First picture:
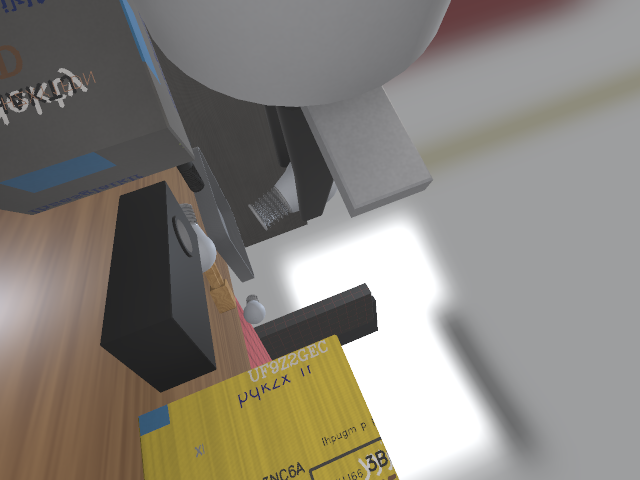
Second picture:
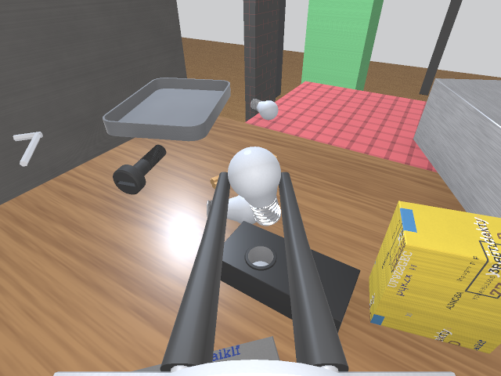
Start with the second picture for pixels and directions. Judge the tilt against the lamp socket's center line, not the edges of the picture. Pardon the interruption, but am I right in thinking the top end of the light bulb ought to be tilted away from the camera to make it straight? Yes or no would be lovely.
Yes

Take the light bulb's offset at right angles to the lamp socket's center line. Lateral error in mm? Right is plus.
4.2 mm

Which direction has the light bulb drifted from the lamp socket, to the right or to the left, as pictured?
It has drifted to the right.

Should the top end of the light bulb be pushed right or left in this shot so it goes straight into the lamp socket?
Right.

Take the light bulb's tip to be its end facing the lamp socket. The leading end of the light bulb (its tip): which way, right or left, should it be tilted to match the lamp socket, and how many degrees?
Left, 14°

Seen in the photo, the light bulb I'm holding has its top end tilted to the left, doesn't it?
Yes
